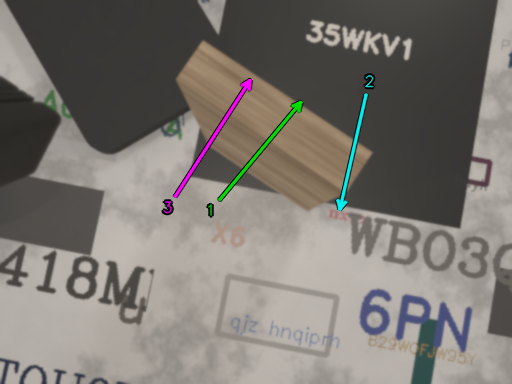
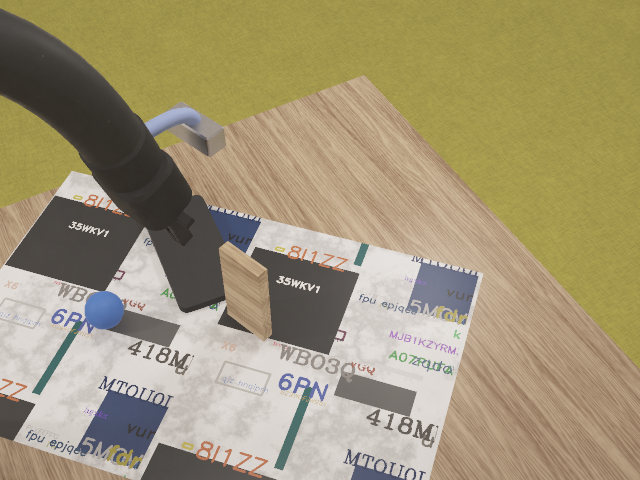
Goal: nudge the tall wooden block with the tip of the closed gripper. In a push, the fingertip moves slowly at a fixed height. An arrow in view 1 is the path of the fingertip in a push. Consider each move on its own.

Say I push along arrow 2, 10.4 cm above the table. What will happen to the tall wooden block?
It starts to tip over.

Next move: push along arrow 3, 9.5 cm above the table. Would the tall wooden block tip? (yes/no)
yes
